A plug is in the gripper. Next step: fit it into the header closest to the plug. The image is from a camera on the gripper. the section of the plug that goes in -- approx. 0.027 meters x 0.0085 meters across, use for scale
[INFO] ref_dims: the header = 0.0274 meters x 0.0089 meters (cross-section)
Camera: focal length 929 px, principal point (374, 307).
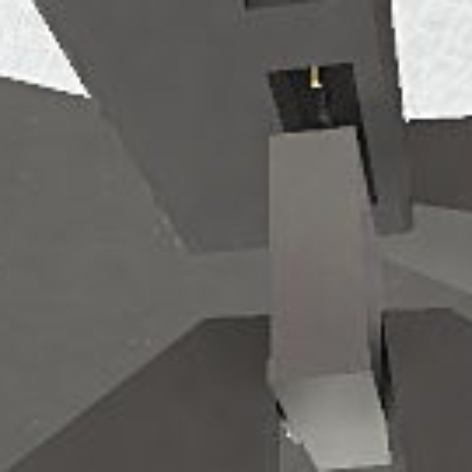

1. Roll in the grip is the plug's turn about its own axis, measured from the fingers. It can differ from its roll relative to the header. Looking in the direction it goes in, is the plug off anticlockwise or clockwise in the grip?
anticlockwise
